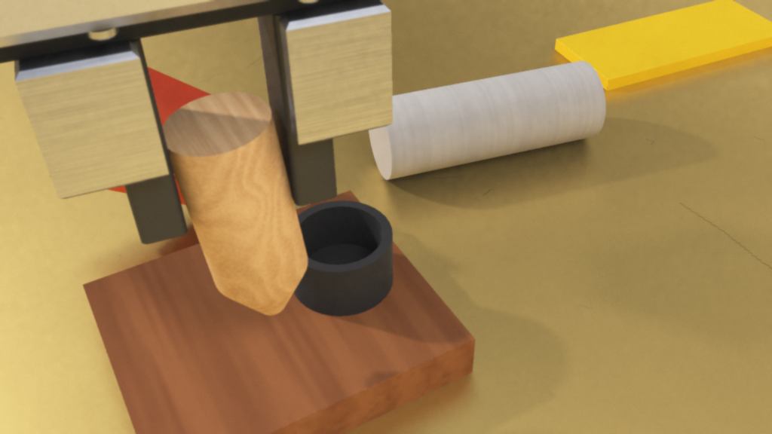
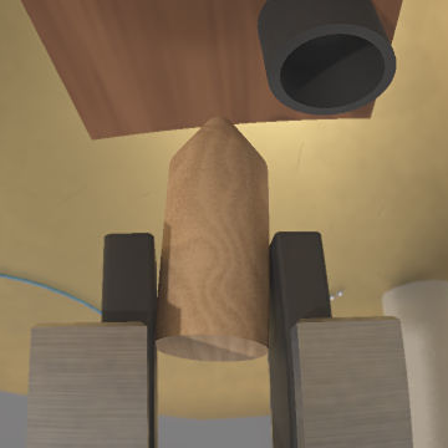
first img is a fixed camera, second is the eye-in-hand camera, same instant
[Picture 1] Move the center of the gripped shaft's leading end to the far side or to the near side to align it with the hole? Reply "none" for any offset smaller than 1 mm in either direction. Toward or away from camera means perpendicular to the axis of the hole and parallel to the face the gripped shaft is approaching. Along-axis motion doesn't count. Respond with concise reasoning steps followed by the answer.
Picture 1: tip at (272, 305), hole at (339, 234)
Picture 2: tip at (219, 125), hole at (333, 73)
Let g be the gap along the axis, d the offset away from picture 1's camera, and s the offset to the right in picture 1
s ≈ -19.1 mm
In picture 1 it looks -16.1 mm out along the axis: 0.75 g + 0.66 d + 0.04 s = -16.1
In picture 2 it looks 4.9 mm out along the axis: 0.74 g - 0.53 d + 0.42 s = 4.9
Solving: g = 0.5 mm, d = -23.8 mm
Final answer: Far side
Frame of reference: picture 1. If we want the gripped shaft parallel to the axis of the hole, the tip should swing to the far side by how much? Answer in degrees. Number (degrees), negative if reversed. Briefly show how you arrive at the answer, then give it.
If it were straight, the gripped shaft would be seen about 44° from end-on
It's seen about 44° from end-on
Its rear end leans 44 - 44 = 0°
Final answer: 0
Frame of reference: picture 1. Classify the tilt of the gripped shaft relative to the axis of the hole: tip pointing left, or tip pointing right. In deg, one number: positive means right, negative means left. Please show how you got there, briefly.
Tip at (272, 305)
50 mm back along its center line: (221, 140)
If it were straight, that would be at (245, 137)
The difference has a component of 23.5 px left
At about 4.97 px/mm, that's 23.5 / 4.97 = 4.7 mm
Its rear end leans asin(4.7 / 50) = 5° that way, so its tip points right
Final answer: 5
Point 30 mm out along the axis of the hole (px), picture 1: (332, 143)
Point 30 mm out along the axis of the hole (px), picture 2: (363, 191)
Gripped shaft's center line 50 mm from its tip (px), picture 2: (211, 327)
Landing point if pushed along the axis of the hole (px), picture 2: (219, 124)
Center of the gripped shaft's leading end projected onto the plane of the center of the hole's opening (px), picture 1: (272, 306)
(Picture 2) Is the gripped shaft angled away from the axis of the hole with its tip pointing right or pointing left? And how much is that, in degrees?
Right, 5°
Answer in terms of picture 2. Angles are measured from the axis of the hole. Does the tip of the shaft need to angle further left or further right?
Further left
